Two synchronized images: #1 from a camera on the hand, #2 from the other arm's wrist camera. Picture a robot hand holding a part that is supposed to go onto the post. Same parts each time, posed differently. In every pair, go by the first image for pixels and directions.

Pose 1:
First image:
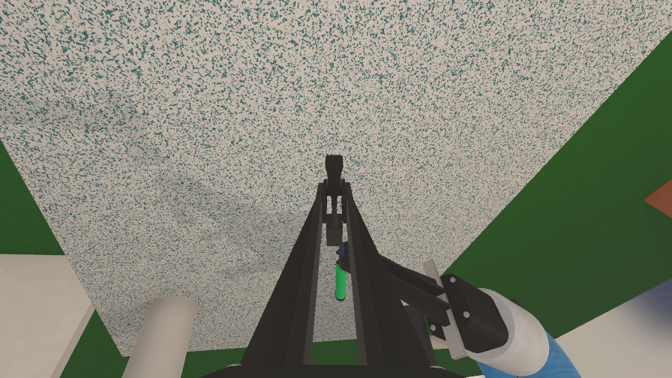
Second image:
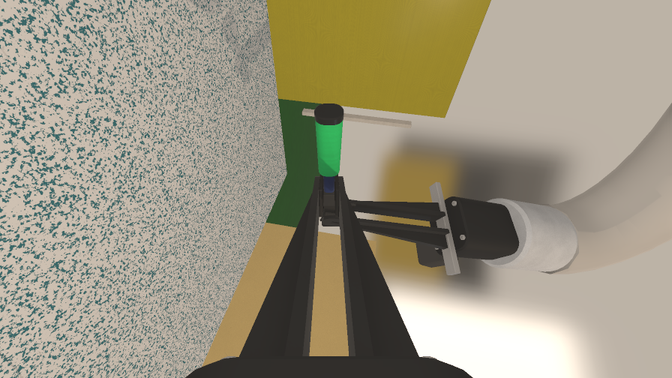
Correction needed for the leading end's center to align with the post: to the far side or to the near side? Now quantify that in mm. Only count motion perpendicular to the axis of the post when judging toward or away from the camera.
0 mm
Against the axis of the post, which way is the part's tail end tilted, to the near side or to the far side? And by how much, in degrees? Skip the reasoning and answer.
0°
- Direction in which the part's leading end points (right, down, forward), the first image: [0.02, 0.77, 0.64]

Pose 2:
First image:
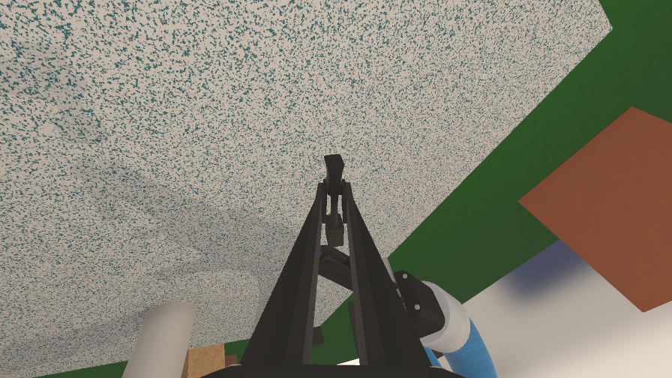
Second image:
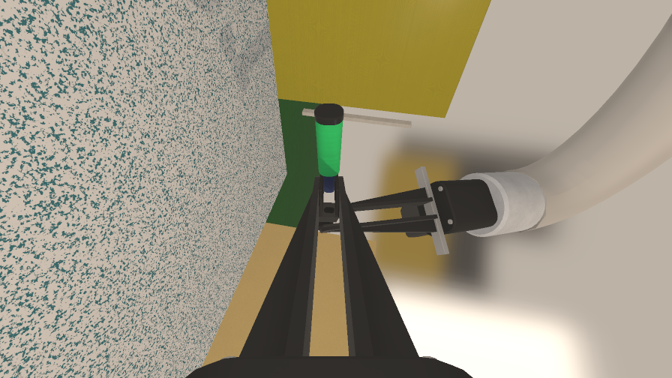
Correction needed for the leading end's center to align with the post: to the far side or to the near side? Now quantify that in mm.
Near side, 3 mm
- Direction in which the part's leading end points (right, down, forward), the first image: [0.02, 0.78, 0.62]

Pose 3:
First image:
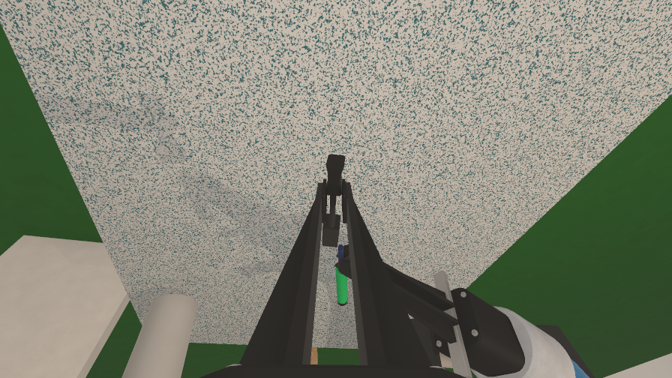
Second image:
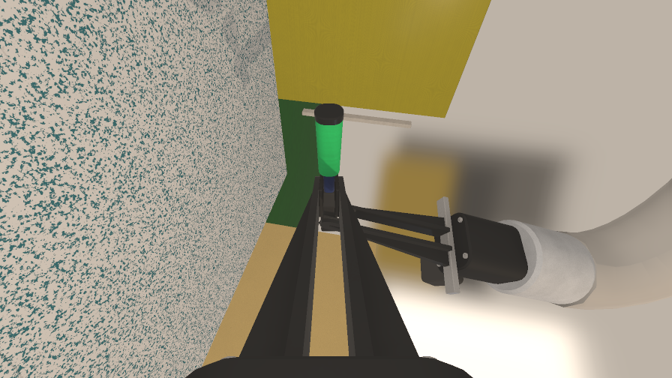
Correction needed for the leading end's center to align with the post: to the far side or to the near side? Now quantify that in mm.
Near side, 1 mm
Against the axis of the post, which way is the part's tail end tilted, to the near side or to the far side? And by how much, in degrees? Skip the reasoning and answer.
Near side, 1°
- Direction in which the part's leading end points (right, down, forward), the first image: [-0.04, 0.78, 0.63]

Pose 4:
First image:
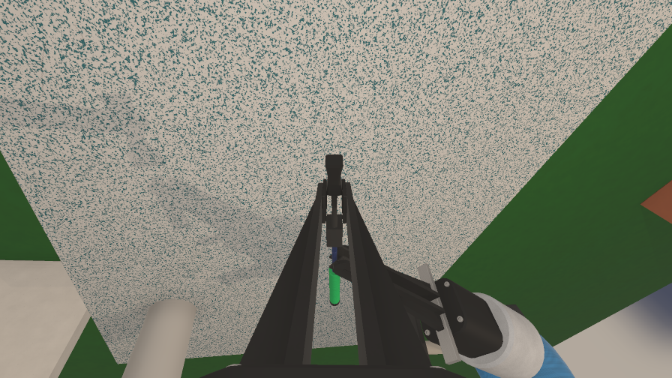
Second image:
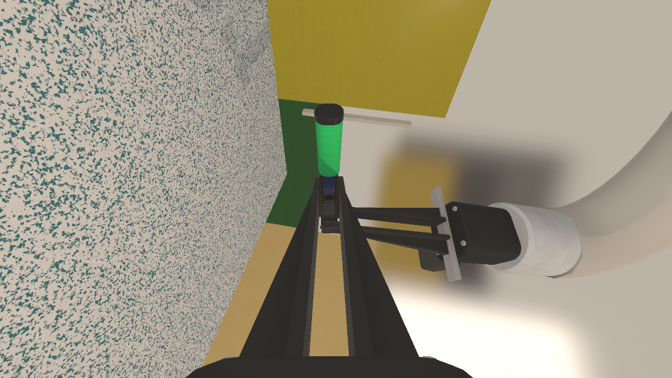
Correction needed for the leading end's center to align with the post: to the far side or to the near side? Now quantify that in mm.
0 mm
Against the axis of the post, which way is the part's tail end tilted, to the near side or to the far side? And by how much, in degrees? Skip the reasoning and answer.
0°
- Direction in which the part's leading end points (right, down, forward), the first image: [0.02, 0.78, 0.62]

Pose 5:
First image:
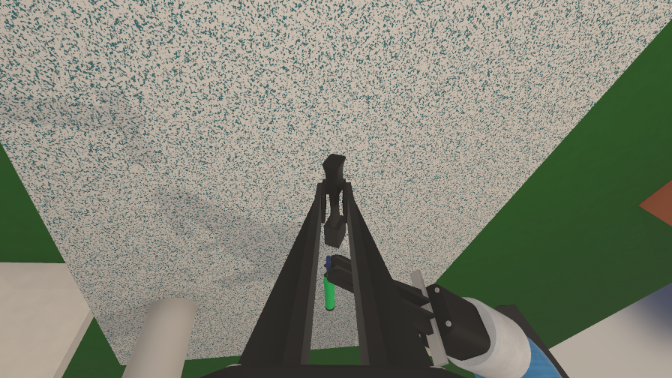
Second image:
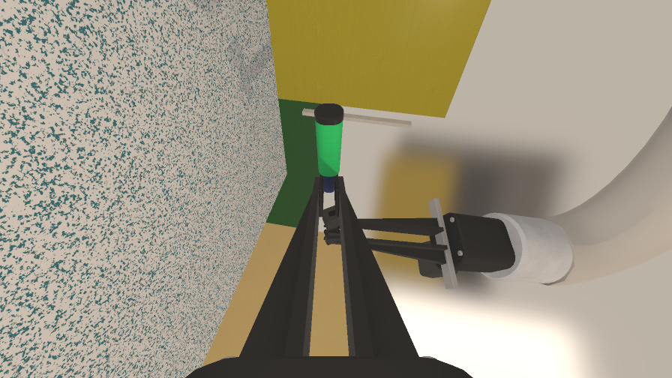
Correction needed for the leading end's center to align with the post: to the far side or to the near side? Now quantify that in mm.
Far side, 3 mm
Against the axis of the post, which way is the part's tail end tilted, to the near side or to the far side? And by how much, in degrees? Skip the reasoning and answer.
0°
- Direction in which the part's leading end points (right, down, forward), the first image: [0.02, 0.78, 0.62]

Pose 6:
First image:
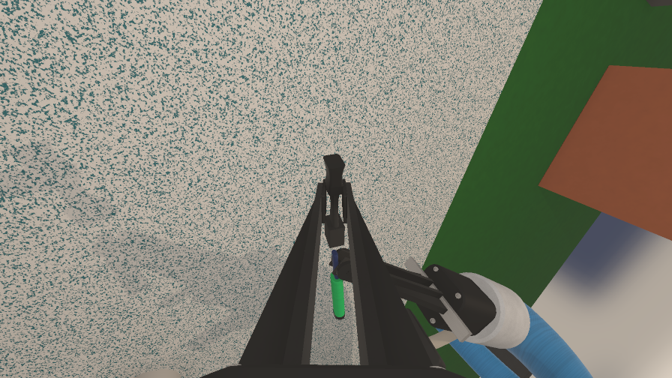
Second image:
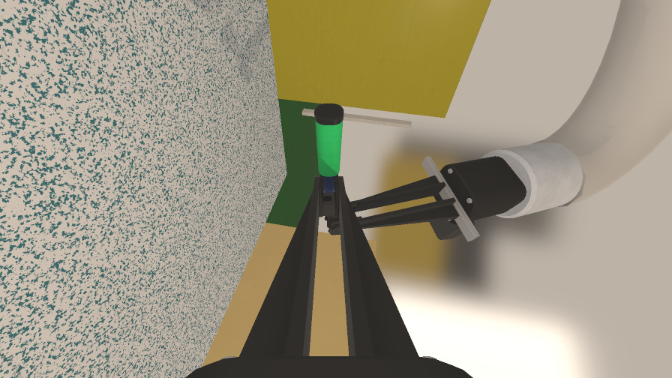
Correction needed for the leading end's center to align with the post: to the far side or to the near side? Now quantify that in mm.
Near side, 2 mm
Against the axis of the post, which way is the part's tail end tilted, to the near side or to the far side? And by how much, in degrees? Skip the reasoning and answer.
Near side, 8°
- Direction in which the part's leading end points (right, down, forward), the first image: [0.02, 0.78, 0.62]
